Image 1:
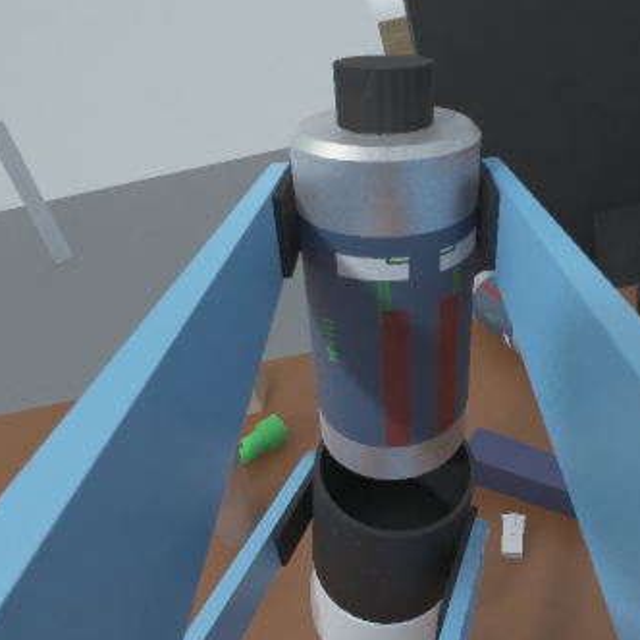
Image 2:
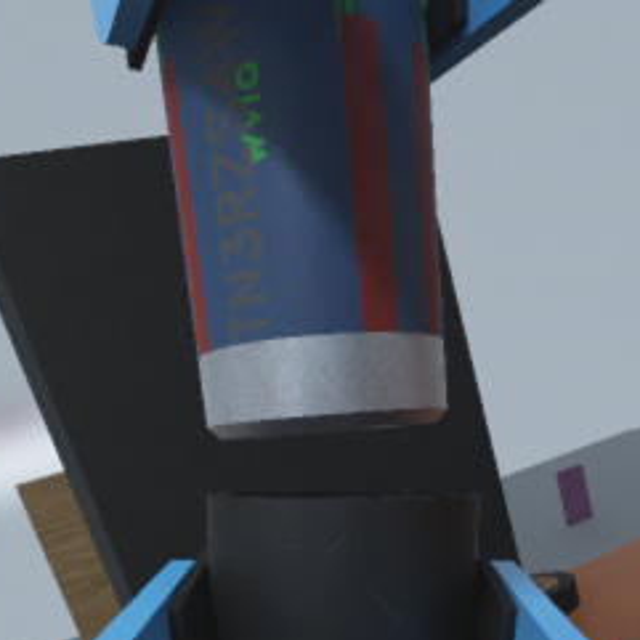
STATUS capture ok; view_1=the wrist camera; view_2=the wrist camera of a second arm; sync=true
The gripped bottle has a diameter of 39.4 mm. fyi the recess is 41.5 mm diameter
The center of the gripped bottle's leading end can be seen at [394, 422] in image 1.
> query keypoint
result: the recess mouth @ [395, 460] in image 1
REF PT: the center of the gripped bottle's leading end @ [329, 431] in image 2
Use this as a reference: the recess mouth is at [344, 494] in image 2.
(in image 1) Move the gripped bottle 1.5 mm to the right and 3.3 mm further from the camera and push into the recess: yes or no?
No. That move goes the wrong way. Tilt the gripped bottle's back end 6° to the right, pivoting on its leading end. Shift the gripped bottle 1.5 mm to the right and 3.3 mm nearer to the camera. Then guide it straight in.
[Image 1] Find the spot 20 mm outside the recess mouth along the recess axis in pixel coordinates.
[401, 404]
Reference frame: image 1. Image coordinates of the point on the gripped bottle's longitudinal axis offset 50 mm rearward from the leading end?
[389, 262]
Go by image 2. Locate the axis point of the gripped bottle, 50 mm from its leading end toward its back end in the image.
[297, 87]
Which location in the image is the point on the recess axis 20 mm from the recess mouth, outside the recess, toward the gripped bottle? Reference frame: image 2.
[343, 368]
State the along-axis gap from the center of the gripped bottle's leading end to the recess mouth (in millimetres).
10.4 mm
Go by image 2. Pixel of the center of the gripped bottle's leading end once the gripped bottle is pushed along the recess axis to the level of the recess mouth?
[329, 494]
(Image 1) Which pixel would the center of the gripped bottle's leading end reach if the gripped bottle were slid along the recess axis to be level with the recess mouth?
[391, 450]
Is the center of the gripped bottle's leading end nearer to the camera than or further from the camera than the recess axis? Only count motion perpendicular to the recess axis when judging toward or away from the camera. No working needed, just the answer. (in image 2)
Further
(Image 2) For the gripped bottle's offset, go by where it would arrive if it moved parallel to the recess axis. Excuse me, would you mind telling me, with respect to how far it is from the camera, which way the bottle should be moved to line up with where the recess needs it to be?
Nearer the camera
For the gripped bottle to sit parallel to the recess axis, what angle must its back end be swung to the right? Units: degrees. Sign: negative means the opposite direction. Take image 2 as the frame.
5
